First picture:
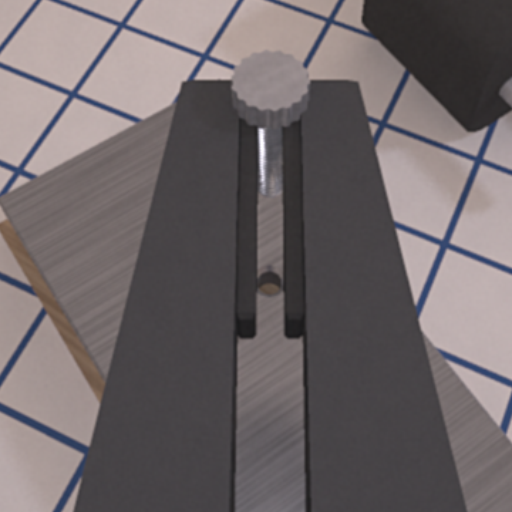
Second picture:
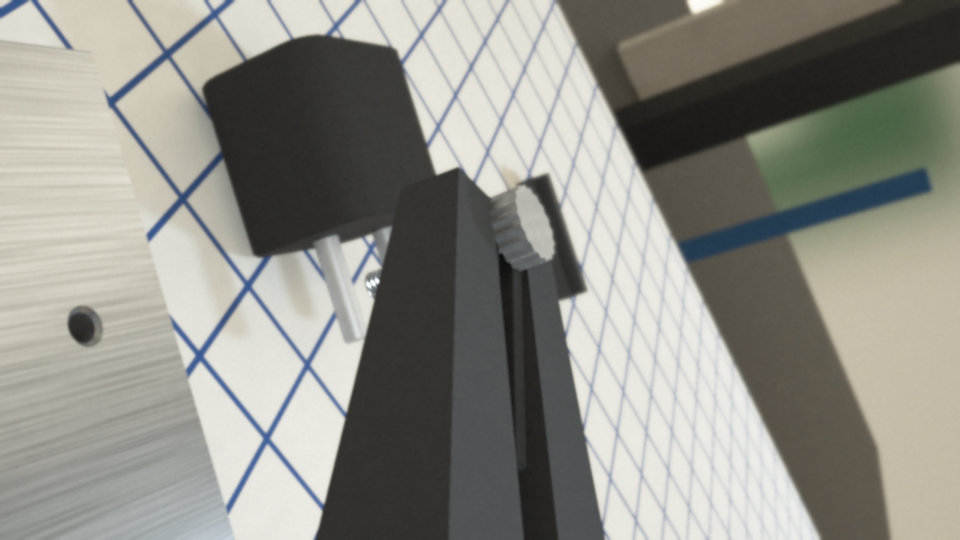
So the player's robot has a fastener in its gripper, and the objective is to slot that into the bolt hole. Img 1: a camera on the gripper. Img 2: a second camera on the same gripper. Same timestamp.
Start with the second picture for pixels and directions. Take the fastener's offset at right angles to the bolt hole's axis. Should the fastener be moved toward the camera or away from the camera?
away from the camera

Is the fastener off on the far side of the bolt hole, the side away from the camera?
No

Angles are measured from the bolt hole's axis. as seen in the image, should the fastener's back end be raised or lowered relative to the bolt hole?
it should be lowered.

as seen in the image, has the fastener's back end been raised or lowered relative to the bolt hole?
it's been raised.

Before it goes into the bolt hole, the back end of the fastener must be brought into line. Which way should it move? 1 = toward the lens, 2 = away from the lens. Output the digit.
1

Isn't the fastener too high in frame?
No
